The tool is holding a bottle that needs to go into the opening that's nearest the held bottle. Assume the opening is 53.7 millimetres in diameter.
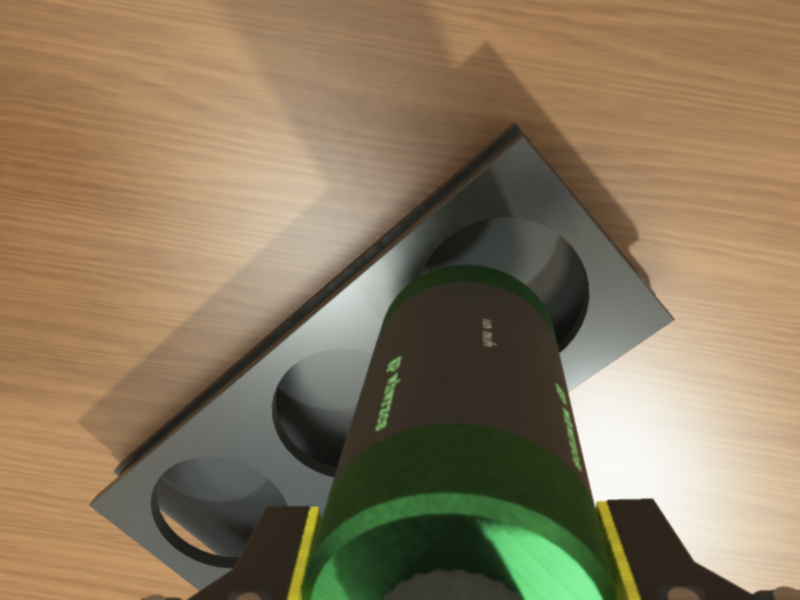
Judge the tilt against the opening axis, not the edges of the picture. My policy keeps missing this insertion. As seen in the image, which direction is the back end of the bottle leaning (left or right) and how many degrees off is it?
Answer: Left, 2.5 degrees
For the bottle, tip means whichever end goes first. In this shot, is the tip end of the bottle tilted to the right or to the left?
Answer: It's tilted to the right.
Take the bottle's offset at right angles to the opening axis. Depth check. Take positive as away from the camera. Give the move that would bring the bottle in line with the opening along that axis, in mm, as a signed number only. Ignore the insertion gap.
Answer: -5.0
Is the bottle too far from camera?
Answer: Yes
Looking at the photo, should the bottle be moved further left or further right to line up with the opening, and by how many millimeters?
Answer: Further right, 12.4 mm
